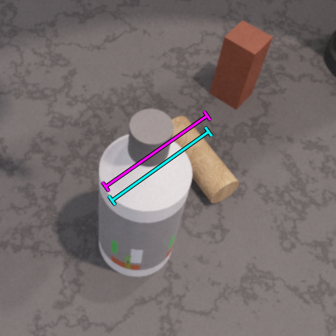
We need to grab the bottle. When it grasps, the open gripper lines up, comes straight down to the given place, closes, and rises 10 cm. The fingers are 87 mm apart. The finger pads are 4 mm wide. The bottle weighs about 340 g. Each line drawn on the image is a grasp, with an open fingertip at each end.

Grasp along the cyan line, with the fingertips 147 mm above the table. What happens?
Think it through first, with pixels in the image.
Open fingertips: (112, 200) and (208, 131)
Way in: clear.
The fingers overlap it by 30 mm from their tips.
They meet a corner or a slope.
That's too steep for friction to hold.
Answer: It slips out as the fingers close.
